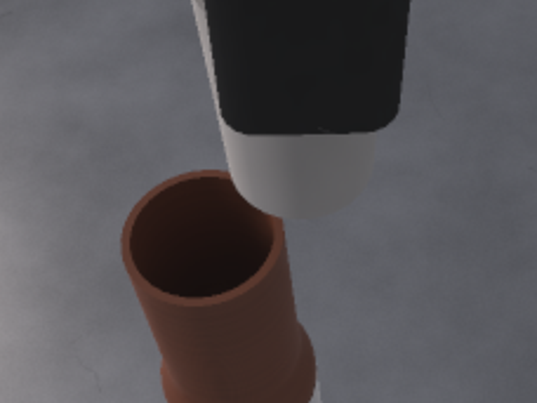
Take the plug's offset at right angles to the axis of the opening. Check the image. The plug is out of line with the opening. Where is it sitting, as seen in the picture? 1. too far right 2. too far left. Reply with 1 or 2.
1
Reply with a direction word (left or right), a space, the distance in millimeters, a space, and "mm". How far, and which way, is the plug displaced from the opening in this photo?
right 20.2 mm
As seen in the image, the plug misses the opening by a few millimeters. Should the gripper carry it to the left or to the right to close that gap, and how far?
To the left, 20.2 mm
